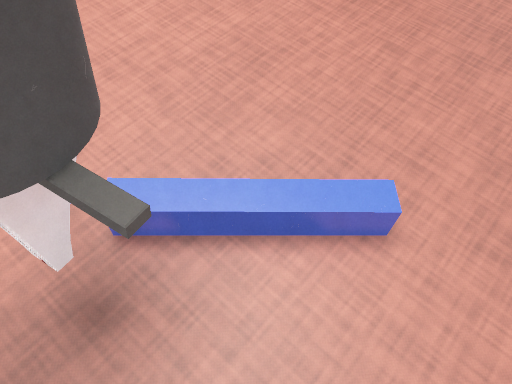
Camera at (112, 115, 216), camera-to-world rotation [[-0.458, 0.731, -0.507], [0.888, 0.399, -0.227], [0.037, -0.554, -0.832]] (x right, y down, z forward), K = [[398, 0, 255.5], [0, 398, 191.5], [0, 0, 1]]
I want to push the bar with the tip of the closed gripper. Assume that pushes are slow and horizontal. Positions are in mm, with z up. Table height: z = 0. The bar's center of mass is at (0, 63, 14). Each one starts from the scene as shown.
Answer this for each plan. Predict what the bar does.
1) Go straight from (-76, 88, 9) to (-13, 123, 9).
It slides, and turns clockwise by about 20° (seen from above).
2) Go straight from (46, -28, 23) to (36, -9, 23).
It slides along with almost no turn.
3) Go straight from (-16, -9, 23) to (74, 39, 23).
It slides, and turns counterclockwise by about 40° (seen from above).
